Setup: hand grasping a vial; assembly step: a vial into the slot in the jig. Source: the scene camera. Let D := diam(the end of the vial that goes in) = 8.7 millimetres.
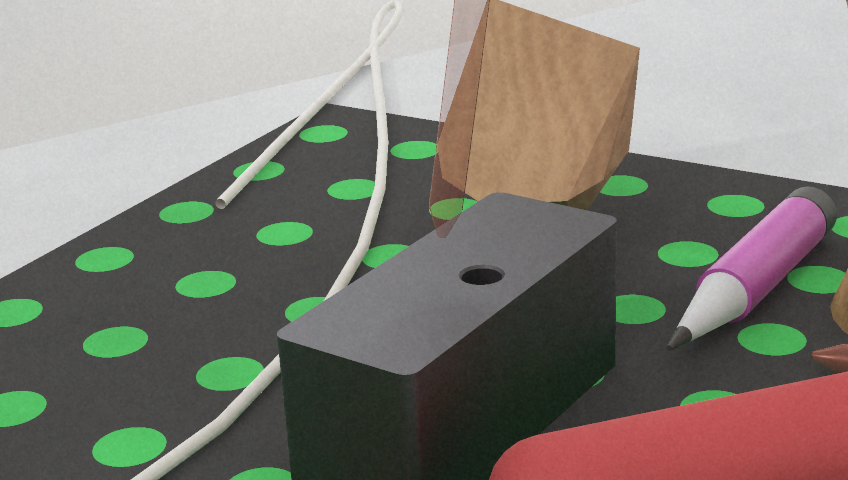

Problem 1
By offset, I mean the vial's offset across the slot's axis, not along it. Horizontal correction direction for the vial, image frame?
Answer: right

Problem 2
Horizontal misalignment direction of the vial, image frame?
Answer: left

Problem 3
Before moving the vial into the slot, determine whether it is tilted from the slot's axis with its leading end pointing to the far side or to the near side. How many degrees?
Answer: near side, 7.7°

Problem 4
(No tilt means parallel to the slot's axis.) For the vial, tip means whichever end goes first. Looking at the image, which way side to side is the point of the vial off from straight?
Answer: Left

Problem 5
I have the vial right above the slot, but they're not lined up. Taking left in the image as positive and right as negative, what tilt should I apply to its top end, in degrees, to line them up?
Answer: 9.4°
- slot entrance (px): x=481, y=274
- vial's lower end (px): x=442, y=236
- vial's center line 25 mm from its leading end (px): x=454, y=142
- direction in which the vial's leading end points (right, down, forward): [-0.12, 0.95, 0.29]

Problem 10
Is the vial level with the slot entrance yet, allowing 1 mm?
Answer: no
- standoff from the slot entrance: 12 mm
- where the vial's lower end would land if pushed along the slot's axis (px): x=443, y=278
